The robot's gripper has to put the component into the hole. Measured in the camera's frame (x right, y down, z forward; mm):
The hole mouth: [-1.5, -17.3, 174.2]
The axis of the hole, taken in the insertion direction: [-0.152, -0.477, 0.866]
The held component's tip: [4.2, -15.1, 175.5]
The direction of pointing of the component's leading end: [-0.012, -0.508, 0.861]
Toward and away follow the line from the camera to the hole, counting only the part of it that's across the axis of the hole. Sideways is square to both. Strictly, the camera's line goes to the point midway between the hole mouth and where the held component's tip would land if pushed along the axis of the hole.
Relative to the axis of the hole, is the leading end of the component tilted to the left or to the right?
Right
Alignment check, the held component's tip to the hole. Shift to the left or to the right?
Left
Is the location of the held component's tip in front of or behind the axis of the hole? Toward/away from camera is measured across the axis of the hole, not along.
Behind
